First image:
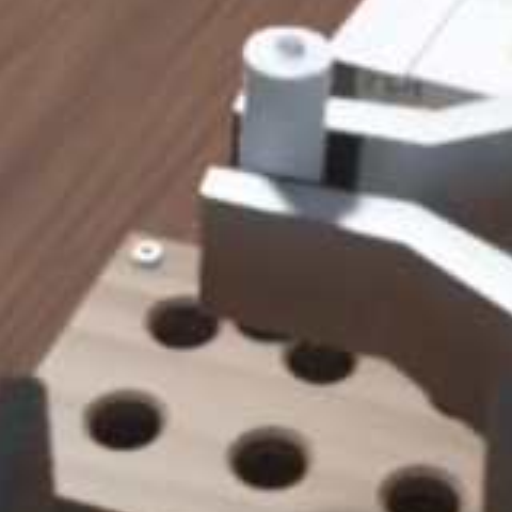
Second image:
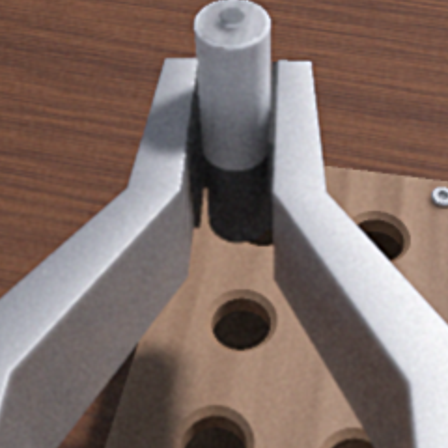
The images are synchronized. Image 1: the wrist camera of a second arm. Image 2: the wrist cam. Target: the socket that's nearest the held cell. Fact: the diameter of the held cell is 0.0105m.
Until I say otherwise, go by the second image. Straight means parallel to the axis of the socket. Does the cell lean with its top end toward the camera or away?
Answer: toward

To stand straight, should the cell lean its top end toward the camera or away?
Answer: away

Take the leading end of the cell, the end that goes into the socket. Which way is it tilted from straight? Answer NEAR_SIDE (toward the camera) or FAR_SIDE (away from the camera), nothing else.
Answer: FAR_SIDE
